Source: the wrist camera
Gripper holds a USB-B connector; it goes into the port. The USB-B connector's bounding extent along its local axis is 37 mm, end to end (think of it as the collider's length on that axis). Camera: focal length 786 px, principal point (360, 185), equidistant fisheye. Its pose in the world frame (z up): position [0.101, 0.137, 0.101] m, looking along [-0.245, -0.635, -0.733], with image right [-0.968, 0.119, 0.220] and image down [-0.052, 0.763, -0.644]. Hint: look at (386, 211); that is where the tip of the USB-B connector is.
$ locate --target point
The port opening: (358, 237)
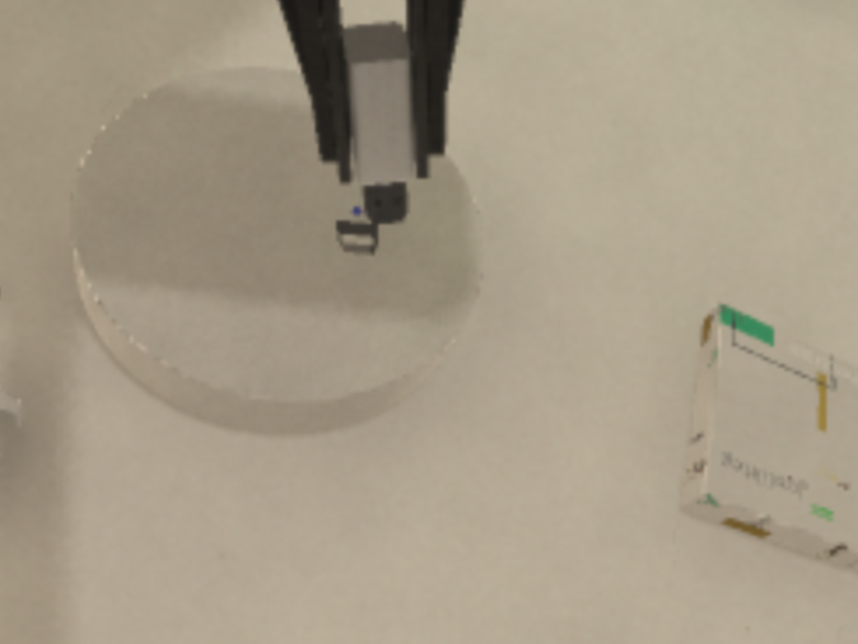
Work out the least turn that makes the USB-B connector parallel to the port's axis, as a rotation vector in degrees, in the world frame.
[-10, -15, 0]
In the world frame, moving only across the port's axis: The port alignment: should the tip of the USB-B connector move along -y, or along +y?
-y
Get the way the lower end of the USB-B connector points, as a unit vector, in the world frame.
[-0.26, 0.17, -0.95]
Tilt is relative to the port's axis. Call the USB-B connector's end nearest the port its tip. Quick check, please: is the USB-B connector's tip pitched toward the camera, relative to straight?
Yes
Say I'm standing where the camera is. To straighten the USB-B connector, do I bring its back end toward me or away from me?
Toward
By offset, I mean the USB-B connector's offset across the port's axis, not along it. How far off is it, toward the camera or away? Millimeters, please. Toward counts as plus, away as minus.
+4 mm
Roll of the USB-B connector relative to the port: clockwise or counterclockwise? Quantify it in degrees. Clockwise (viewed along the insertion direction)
Can't tell exactly from this view: probably between 2° clockwise and 26° counterclockwise. I'd look again from closer, or from another side.
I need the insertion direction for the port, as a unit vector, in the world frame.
[0.00, 0.00, -1.00]
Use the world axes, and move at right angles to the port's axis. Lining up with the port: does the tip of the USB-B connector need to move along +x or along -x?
+x
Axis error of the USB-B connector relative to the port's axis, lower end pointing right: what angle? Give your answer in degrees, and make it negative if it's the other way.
18
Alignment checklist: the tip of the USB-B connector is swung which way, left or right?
right
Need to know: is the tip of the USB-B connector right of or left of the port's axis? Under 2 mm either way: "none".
right
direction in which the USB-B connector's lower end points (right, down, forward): [0.07, 0.75, 0.65]
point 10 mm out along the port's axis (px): (369, 207)
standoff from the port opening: 15 mm
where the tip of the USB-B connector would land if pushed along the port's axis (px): (368, 255)
